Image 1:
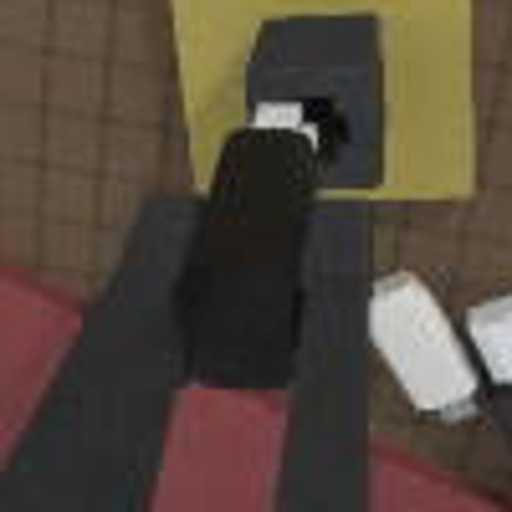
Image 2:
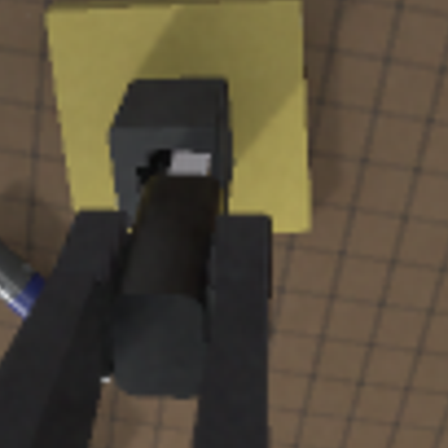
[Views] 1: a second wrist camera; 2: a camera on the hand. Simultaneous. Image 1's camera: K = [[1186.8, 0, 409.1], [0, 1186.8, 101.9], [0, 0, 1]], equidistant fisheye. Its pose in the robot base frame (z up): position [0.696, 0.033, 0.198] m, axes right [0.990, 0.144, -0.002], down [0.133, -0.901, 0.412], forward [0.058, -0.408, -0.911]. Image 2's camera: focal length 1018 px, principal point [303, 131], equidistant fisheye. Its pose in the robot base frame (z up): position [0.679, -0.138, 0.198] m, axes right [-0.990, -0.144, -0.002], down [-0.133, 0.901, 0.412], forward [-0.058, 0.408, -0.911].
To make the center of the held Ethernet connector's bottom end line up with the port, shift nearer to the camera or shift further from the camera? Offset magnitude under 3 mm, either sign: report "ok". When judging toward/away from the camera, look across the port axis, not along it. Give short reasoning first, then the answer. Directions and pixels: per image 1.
Image 1: tip at [281, 138], port at [314, 132]
Image 2: tip at [193, 180], port at [167, 178]
Let g be the gap along the axis, d the offset away from image 1's camera, and s the offset to the right in image 1
s ≈ -4.9 mm
In image 1 it looks 1.9 mm out along the axis: 0.44 g + 0.9 d + 0.03 s = 1.9
In image 2 it looks -1.0 mm out along the axis: 0.47 g - 0.88 d + 0.07 s = -1.0
Solving: g = 1.5 mm, d = 1.5 mm
Answer: ok
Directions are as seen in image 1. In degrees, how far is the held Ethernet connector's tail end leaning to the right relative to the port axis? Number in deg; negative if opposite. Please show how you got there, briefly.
Tip at [281, 138]
50 mm back along its center line: [241, 321]
If it were straight, that would be at [241, 321]
The difference has a component of 0.0 px to the left
At about 8.32 px/mm, that's 0.0 / 8.32 = 0.0 mm
Its tail end leans asin(0.0 / 50) = 0° that way
Answer: 0
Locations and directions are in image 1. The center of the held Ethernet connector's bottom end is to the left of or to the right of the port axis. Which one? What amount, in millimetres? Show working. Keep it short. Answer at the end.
Tip at [281, 138], port at [314, 132]
Gap along the axis ≈ 1.4 mm
Pushed straight in, it lands at [282, 134]
Its miss has a component of 30.9 px to the left
Scale that way ≈ 6.33 px/mm
Offset = 30.9 / 6.33 = 4.9 mm
Answer: 4.9 mm left
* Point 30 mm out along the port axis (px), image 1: [297, 228]
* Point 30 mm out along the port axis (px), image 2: [145, 263]
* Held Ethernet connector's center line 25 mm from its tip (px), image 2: [178, 250]
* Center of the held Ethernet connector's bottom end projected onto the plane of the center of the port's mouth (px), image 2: [194, 176]
